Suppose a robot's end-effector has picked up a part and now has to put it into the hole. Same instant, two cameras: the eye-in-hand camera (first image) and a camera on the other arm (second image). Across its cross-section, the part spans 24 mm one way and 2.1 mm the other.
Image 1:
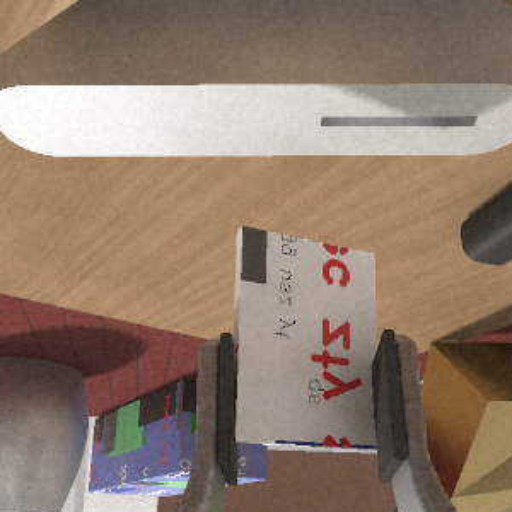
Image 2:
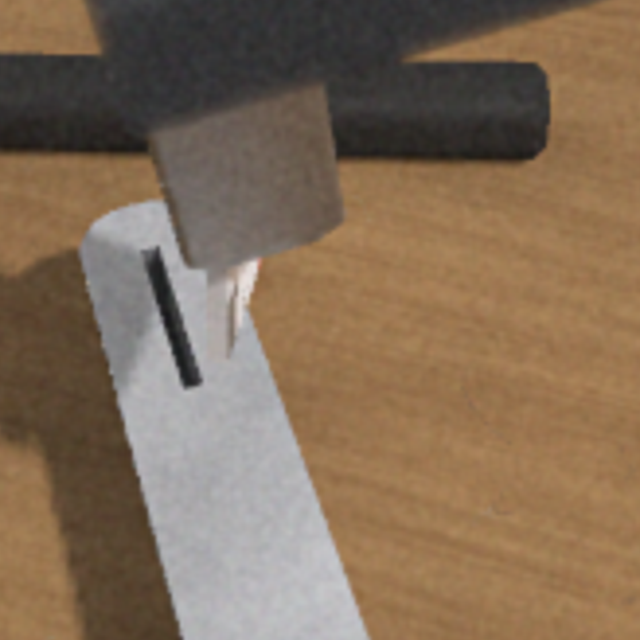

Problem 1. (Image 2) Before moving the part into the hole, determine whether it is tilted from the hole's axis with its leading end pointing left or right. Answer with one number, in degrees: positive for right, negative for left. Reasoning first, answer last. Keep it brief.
Leading end at x=244, y=282
10 mm back along its center line: x=245, y=214
If it were straight, that would be at x=235, y=214
The difference has a component of 9.2 px right
At about 9.76 px/mm, that's 9.2 / 9.76 = 0.9 mm
Its rear end leans asin(0.9 / 10) = 5° that way, so its leading end points left
Final answer: -5
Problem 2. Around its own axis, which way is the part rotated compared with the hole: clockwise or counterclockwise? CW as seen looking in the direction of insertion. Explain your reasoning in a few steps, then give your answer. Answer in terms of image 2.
Across its leading end, its midline runs from x=234, y=280 to x=253, y=283
Matched to the hole, that would run from x=234, y=283 to x=253, y=280
So it's rolled about 28° clockwise
Final answer: clockwise
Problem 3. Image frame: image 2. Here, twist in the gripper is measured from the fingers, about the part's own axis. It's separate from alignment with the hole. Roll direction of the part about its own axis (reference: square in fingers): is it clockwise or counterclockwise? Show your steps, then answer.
Across its leading end, its midline runs from x=234, y=280 to x=253, y=283
Square in the fingers, that would run from x=234, y=283 to x=253, y=280
So it's rolled about 28° clockwise
Final answer: clockwise
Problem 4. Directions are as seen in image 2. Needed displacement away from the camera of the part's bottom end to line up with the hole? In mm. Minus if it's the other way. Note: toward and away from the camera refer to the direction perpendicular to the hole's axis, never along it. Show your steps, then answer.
Image 2: leading end at x=244, y=282, hole at x=170, y=314
Image 1: leading end at x=308, y=241, hole at x=398, y=121
Let g be the gap along the axis, d the offset away from image 2's camera, and s the offset to the right in image 2
s ≈ 8.9 mm
In image 2 it looks 2.1 mm out along the axis: 0.68 g + 0.73 d - 0.03 s = 2.1
In image 1 it looks -15.3 mm across the axis (right is positive): 0.95 d - 0.32 s = -15.3
Solving: g = 17.6 mm, d = -13.1 mm
Final answer: 13.1
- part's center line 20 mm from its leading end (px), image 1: x=307, y=365
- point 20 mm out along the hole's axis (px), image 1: x=406, y=236
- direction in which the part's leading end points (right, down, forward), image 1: [0.02, -0.97, 0.24]
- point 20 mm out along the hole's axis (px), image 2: x=148, y=194
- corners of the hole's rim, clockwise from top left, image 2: x=140, y=250, x=158, y=246, x=203, y=384, x=183, y=389
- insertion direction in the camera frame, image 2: [0.01, 0.64, 0.77]
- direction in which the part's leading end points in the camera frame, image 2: [-0.08, 0.65, 0.76]
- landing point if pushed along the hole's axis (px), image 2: x=256, y=383
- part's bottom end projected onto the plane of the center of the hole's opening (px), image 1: x=307, y=148
